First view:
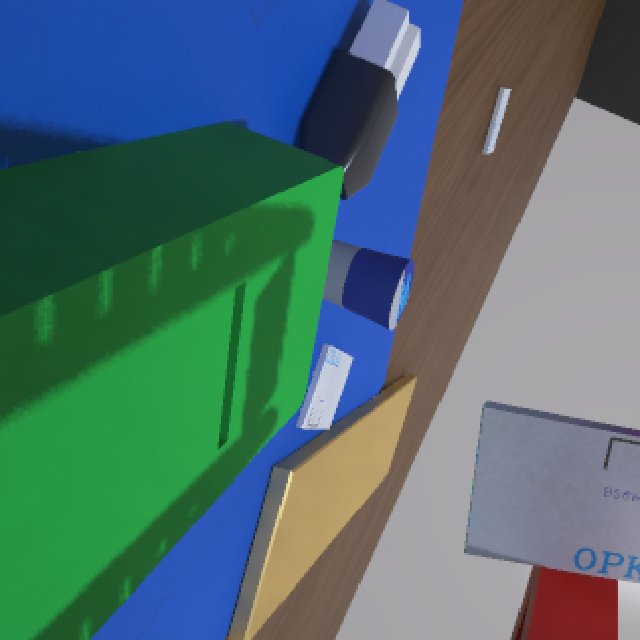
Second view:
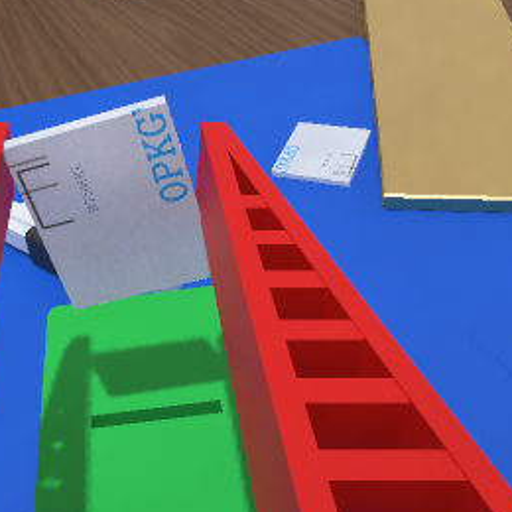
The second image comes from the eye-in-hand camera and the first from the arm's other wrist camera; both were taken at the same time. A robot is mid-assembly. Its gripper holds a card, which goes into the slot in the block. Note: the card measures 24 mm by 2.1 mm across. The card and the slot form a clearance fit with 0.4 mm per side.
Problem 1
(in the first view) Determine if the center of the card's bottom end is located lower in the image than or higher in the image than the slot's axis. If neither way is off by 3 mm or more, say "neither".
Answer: lower
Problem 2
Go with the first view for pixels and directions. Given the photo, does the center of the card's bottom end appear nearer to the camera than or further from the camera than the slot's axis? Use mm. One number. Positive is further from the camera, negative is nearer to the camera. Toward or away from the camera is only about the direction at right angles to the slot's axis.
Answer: -2.0
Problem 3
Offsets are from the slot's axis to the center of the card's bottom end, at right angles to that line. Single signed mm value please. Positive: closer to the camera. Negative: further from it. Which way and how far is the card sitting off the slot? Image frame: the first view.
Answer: 2.0
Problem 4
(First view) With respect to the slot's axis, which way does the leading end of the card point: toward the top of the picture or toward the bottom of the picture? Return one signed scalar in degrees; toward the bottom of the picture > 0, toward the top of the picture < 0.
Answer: 8
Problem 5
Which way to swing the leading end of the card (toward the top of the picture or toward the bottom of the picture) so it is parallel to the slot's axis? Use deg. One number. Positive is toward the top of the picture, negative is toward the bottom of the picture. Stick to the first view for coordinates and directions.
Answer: 8
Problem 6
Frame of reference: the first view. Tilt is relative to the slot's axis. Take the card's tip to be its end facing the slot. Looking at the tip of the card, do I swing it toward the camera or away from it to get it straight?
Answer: Toward
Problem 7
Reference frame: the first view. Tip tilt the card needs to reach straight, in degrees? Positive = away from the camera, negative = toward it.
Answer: -5°
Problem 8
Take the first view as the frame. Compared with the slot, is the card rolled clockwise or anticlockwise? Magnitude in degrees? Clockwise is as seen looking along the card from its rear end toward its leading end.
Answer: 1° clockwise
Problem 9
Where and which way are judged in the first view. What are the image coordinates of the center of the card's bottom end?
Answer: (473, 480)
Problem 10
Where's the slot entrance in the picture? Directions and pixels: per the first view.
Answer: (231, 370)
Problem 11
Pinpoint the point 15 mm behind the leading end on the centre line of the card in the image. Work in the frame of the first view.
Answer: (580, 500)
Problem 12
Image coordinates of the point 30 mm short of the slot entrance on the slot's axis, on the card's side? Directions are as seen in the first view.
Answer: (452, 443)
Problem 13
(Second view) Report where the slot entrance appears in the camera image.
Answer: (155, 414)
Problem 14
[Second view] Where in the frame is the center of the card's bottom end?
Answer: (146, 289)
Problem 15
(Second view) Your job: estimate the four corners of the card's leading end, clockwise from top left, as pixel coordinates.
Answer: (75, 302), (218, 266), (220, 275), (75, 311)
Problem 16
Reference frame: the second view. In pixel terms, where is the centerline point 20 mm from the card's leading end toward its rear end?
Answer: (107, 190)
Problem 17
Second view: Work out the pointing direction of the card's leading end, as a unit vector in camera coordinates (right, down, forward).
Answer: [0.31, 0.82, 0.48]
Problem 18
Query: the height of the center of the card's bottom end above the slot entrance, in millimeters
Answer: 34.5
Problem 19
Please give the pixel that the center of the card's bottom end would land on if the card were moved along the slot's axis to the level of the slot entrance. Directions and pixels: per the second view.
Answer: (169, 430)
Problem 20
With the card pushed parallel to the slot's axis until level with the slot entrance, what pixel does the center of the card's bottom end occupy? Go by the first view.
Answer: (215, 396)
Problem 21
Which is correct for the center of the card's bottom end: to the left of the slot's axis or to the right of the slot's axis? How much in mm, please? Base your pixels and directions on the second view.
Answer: 2.0 mm right
